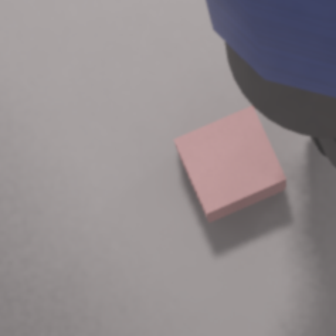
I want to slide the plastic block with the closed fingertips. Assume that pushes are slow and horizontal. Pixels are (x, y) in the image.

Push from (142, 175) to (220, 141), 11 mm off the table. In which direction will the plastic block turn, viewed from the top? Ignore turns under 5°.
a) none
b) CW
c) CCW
b
